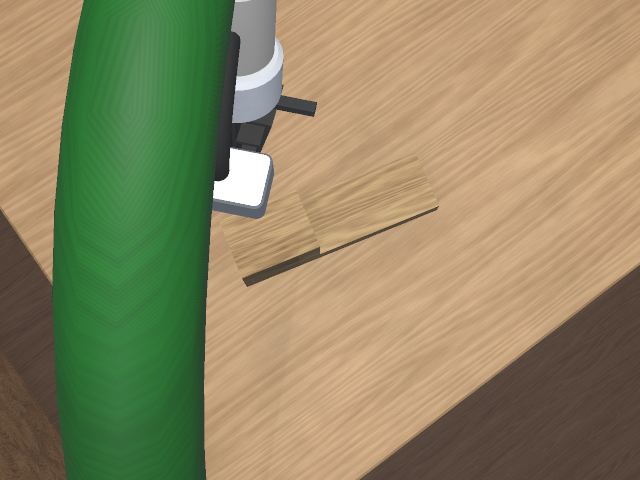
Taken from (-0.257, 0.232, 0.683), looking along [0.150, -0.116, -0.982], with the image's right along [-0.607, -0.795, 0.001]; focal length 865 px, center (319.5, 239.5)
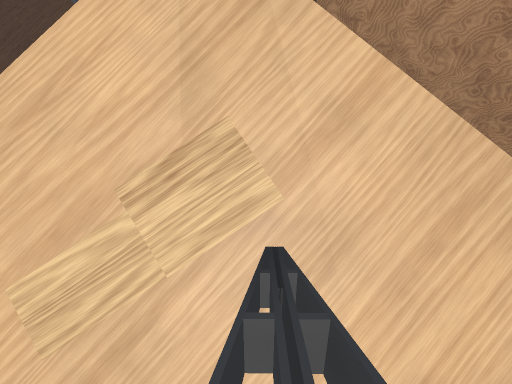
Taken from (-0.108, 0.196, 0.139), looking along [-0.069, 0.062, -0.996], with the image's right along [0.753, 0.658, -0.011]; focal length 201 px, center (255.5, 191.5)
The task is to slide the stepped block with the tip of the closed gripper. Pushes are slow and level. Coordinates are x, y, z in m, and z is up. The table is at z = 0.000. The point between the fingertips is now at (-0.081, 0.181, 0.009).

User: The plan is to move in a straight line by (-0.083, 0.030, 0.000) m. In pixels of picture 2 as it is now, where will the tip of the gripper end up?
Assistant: (209, 139)

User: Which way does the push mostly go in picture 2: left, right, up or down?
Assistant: up

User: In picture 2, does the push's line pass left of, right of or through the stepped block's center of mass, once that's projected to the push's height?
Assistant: Right of it

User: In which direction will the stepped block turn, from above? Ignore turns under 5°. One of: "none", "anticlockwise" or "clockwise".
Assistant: anticlockwise
